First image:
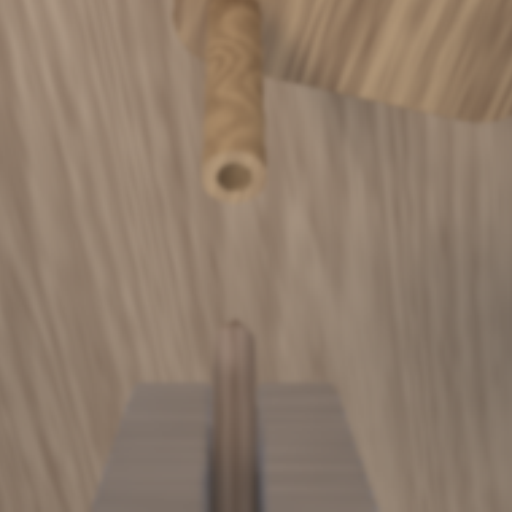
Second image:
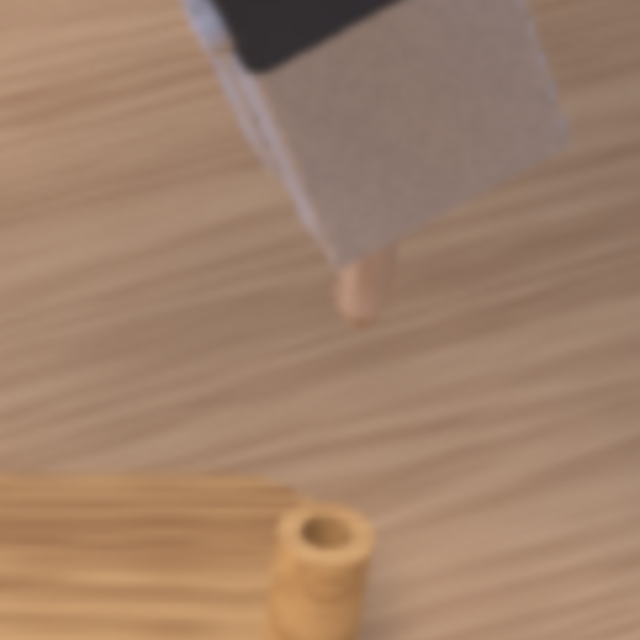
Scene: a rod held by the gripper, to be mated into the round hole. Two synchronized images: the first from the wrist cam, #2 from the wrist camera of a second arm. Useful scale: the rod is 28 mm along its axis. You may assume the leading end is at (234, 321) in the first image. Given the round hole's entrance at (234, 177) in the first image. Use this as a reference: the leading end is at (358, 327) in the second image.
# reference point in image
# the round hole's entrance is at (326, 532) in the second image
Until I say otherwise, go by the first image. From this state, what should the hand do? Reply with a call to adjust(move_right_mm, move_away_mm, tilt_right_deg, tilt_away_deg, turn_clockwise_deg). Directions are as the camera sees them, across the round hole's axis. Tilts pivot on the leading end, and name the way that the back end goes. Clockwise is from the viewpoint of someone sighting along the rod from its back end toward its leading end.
adjust(0.0, -0.1, 0, 0, 0)
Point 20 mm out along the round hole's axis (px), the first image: (234, 290)
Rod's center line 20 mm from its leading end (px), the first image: (234, 481)
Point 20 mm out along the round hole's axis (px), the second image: (351, 368)
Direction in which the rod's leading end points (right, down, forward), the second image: [0.01, 0.79, 0.62]
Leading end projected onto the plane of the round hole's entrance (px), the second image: (327, 532)
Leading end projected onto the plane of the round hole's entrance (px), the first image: (234, 178)
